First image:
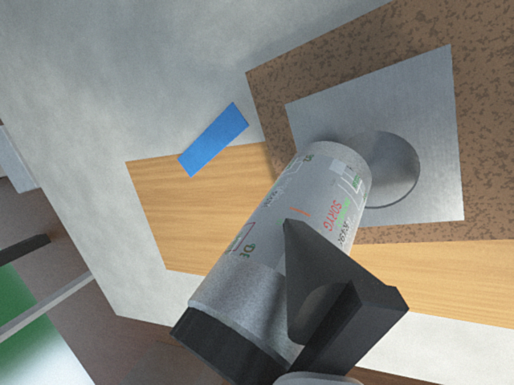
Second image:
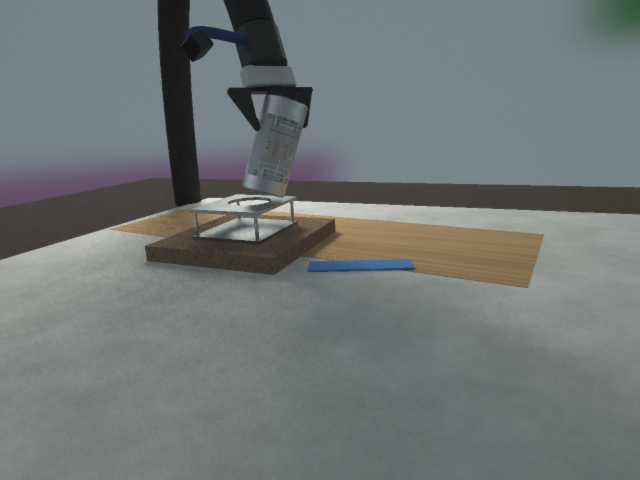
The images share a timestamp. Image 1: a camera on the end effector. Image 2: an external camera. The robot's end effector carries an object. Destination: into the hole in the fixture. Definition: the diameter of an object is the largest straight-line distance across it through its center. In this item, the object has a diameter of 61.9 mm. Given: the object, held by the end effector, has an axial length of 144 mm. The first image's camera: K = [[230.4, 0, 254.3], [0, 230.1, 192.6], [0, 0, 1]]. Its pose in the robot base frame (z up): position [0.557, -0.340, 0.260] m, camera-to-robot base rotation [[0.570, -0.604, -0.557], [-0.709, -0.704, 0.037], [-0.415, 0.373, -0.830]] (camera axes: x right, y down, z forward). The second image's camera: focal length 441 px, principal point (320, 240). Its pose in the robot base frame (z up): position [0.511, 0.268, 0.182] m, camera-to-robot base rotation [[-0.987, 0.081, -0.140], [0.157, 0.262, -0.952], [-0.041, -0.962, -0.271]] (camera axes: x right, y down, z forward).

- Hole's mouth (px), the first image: (370, 172)
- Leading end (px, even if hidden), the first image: (328, 175)
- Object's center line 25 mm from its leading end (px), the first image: (318, 195)
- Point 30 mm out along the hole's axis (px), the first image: (371, 185)
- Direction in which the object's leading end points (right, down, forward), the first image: [0.50, -0.63, 0.60]
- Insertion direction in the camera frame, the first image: [0.41, -0.37, 0.83]
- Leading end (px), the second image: (262, 192)
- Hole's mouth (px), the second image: (249, 201)
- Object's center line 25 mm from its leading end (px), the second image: (267, 175)
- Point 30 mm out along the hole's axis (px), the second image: (247, 180)
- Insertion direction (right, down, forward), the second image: [0.04, 0.96, 0.27]
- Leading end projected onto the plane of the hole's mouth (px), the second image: (263, 202)
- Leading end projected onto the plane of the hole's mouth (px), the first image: (331, 169)
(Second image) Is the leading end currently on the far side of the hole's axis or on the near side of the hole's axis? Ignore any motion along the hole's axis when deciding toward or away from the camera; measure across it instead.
Near side
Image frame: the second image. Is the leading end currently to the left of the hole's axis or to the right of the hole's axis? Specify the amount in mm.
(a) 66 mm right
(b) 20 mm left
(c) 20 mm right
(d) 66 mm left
c
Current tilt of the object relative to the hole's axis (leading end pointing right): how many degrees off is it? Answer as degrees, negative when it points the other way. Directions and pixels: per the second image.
-19
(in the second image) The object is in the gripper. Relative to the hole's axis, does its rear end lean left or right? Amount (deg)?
Right, 19 degrees
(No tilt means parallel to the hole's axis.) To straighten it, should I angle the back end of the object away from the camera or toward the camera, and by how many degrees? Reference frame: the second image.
Toward the camera, 7 degrees
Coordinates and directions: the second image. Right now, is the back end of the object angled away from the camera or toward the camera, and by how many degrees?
Away from the camera, 7 degrees
